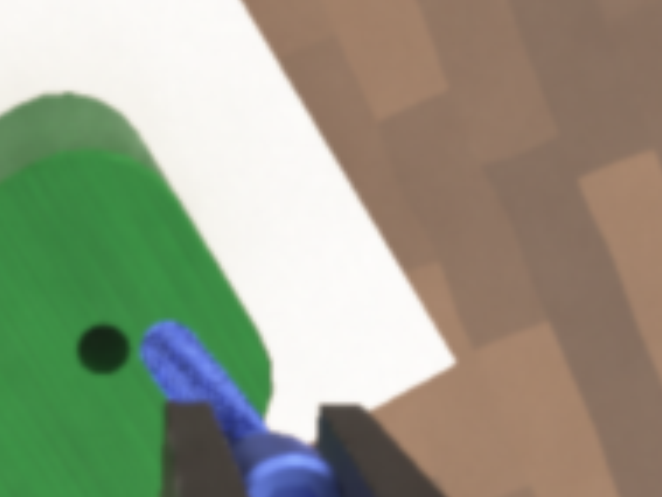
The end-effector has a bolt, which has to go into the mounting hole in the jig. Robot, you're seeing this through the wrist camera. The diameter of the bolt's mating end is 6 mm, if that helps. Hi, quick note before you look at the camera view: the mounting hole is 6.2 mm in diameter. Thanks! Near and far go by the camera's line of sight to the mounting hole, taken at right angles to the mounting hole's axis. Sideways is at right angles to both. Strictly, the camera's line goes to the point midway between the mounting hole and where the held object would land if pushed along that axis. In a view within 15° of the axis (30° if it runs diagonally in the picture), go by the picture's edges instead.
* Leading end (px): (167, 347)
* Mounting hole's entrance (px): (103, 349)
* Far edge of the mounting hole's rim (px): (111, 373)
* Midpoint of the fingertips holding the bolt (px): (260, 455)
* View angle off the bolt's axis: 23°
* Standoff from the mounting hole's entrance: 13.3 mm
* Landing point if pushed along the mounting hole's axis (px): (152, 309)
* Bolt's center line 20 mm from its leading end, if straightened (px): (195, 415)

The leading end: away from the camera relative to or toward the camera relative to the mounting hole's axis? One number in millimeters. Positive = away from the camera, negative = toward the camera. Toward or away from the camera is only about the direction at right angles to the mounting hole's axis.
-2.8

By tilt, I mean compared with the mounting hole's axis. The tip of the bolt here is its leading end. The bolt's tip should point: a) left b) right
b

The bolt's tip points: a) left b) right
a

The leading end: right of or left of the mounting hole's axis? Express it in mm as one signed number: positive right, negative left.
6.7

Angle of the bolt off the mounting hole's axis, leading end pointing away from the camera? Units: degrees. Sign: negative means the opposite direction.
-2

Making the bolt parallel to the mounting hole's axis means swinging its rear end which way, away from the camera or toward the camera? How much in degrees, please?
2° toward
